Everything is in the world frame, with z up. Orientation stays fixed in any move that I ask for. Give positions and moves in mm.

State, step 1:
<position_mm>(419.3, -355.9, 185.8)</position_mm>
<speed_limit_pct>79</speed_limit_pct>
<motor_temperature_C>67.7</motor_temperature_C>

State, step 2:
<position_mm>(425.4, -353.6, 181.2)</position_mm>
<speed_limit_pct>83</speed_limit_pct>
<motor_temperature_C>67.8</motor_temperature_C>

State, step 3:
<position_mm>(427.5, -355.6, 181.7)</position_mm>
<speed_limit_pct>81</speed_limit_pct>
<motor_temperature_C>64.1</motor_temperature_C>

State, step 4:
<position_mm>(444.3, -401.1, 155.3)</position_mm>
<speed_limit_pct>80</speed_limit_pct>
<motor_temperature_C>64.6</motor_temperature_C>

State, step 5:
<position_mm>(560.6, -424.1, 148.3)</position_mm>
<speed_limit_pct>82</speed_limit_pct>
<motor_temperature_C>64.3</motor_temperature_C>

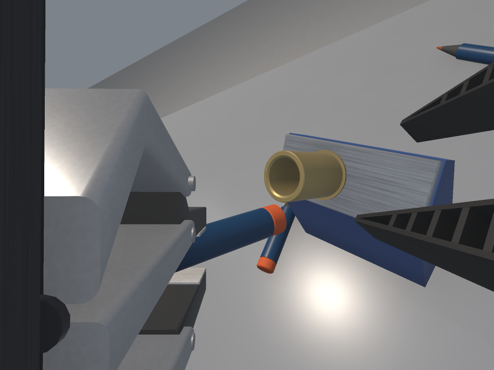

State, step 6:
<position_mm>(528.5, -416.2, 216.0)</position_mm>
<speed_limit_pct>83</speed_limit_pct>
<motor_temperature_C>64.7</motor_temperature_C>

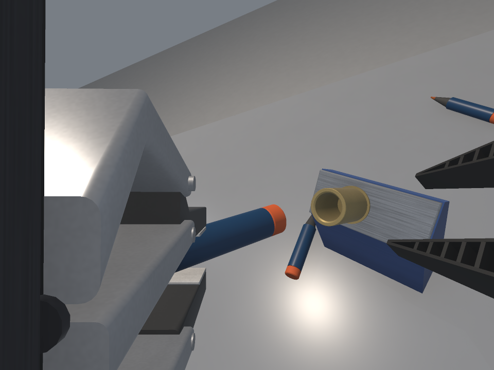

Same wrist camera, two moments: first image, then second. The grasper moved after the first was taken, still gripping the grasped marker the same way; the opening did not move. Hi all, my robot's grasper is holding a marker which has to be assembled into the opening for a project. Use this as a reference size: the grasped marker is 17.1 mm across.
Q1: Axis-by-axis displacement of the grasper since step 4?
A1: (84.2, -15.1, 60.7)
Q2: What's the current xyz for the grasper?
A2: (528.5, -416.2, 216.0)
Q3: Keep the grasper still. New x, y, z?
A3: (528.5, -416.2, 216.0)
